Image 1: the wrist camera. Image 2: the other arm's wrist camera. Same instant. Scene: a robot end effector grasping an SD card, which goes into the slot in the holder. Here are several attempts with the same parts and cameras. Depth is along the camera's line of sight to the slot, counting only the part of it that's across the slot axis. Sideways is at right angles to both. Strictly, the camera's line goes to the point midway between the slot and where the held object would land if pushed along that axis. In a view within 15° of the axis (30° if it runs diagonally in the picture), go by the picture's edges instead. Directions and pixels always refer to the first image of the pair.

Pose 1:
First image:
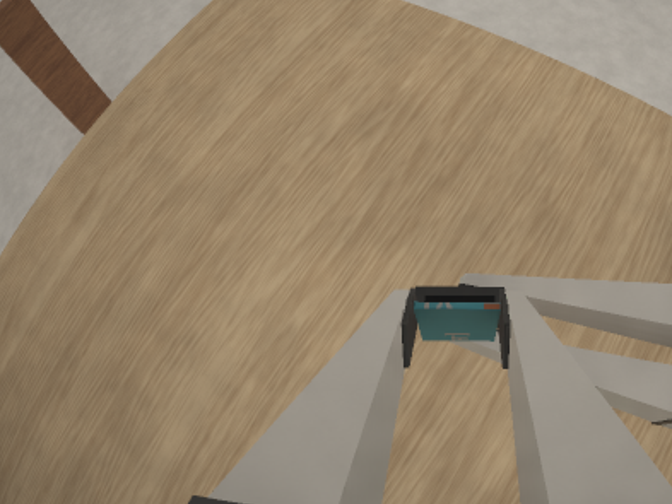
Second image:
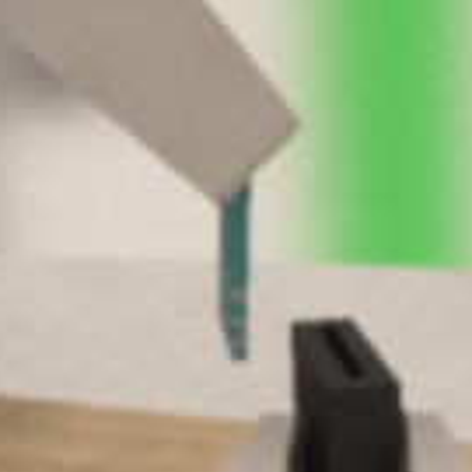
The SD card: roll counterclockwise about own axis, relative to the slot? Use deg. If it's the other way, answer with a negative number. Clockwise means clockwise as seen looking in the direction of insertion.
-1
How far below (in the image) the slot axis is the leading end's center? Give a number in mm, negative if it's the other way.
14.6

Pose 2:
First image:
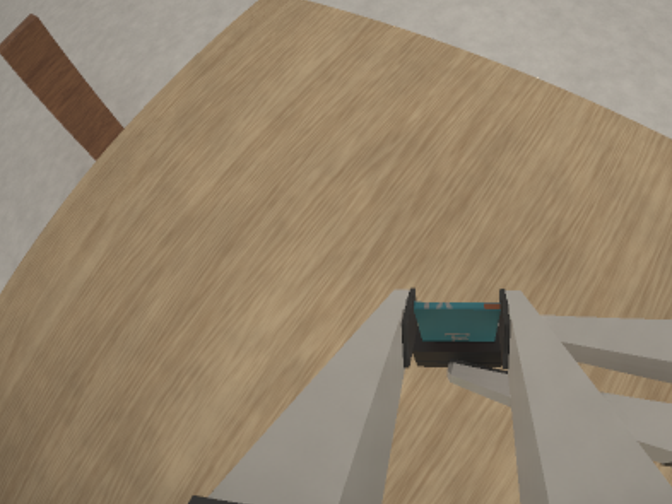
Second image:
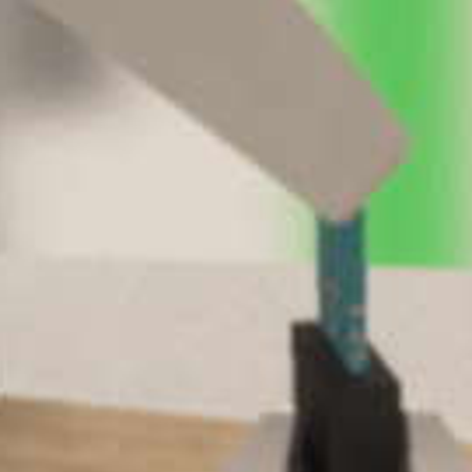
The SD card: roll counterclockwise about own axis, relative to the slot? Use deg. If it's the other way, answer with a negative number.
0
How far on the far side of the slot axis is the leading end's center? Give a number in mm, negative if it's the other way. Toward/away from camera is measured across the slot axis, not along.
0.1

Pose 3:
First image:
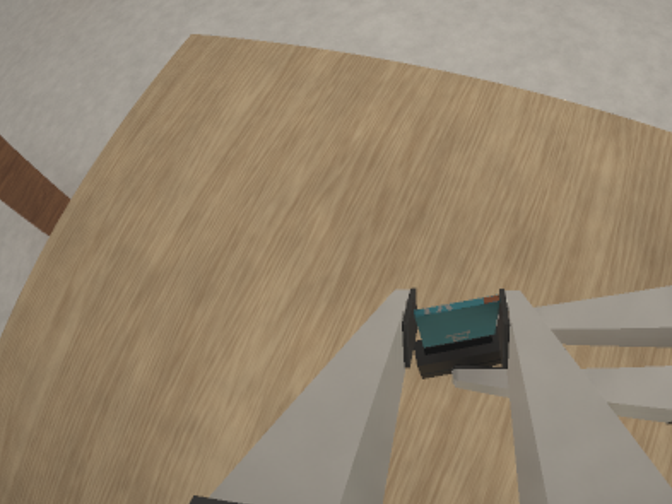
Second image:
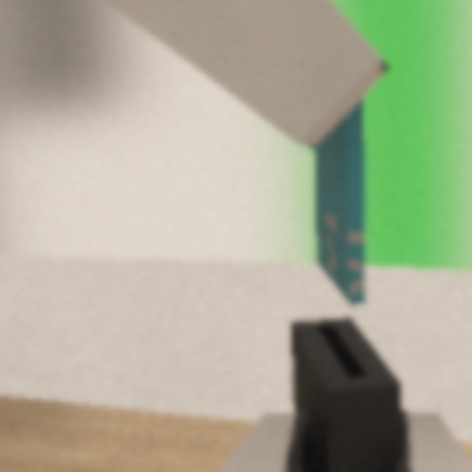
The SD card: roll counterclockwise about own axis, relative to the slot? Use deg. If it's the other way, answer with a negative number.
0
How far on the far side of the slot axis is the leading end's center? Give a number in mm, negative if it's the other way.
0.0

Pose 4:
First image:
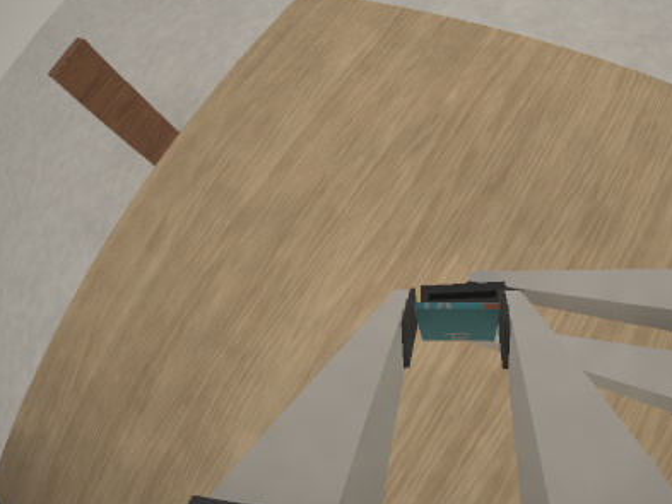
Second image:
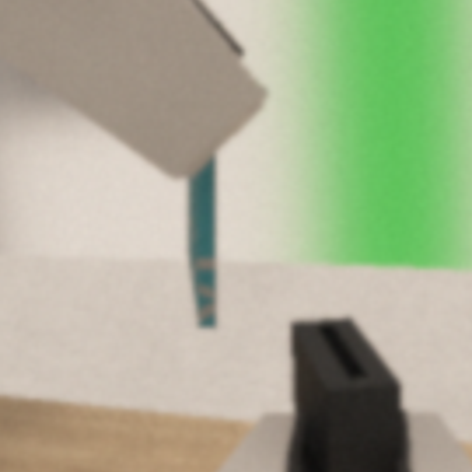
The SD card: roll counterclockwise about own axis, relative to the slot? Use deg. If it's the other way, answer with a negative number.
0
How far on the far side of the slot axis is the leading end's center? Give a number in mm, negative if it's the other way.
-16.1
